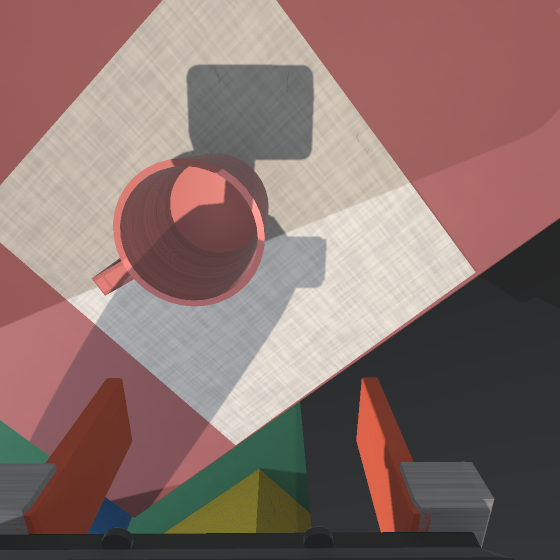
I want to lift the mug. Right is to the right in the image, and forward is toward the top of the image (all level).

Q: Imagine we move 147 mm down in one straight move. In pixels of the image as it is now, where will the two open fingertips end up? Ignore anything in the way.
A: (210, 263) and (313, 263)

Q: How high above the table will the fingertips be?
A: 43 mm

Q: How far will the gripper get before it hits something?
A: About 94 mm
